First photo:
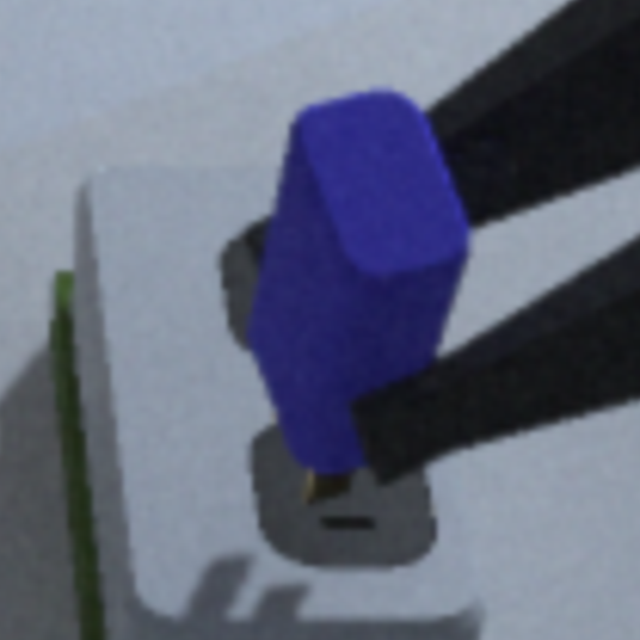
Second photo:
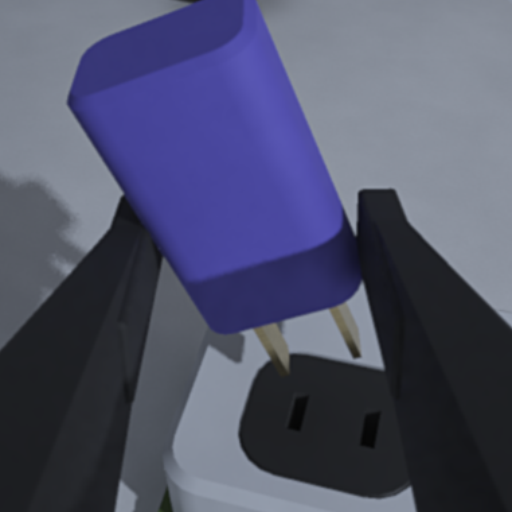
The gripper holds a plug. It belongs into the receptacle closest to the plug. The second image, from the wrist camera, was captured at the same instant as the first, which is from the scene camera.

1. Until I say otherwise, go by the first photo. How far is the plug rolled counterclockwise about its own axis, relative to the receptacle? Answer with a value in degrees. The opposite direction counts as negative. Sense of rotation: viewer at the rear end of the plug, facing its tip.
16
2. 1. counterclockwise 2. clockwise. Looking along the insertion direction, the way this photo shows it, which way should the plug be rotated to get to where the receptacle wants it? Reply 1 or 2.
2
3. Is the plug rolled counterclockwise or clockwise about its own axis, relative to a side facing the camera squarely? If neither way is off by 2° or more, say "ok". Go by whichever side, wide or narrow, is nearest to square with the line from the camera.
counterclockwise
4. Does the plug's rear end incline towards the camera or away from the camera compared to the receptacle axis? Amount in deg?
21° towards
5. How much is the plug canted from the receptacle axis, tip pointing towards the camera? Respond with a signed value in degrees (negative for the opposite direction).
-21
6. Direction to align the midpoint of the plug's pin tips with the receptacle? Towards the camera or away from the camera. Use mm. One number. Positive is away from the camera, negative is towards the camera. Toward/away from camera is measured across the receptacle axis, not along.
5
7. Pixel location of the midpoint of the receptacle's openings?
(342, 492)
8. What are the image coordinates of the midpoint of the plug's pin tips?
(309, 455)
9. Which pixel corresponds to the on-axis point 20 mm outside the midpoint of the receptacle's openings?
(357, 375)
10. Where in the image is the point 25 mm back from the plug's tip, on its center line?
(335, 357)
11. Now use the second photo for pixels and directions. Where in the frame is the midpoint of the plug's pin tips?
(320, 354)
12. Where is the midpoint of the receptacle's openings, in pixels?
(333, 419)
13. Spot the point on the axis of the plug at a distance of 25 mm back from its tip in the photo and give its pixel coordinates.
(267, 253)
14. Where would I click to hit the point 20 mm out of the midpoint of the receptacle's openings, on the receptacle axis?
(340, 352)
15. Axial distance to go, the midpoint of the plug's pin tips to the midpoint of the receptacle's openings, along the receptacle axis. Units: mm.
10 mm
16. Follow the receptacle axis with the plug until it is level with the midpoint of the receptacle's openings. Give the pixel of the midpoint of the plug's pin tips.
(318, 385)
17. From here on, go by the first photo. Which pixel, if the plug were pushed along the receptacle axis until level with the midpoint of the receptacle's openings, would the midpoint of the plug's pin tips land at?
(303, 510)
